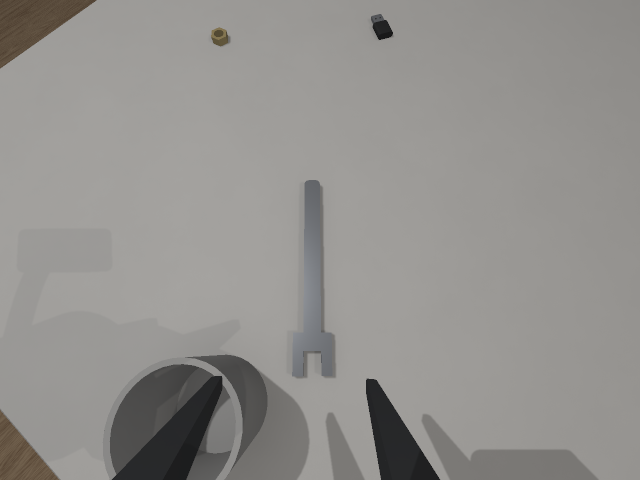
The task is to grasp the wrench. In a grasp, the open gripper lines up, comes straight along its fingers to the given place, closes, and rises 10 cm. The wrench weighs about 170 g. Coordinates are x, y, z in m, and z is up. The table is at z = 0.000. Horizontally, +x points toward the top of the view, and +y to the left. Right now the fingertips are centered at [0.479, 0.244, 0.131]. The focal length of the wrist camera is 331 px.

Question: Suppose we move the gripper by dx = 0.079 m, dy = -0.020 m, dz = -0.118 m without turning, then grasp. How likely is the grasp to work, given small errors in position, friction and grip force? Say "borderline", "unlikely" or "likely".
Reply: unlikely

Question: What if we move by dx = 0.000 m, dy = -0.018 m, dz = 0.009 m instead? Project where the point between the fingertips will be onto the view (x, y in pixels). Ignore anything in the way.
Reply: [337, 385]

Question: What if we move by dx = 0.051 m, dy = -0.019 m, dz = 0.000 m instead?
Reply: [338, 263]

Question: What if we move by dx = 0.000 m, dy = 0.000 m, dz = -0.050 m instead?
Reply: [300, 374]
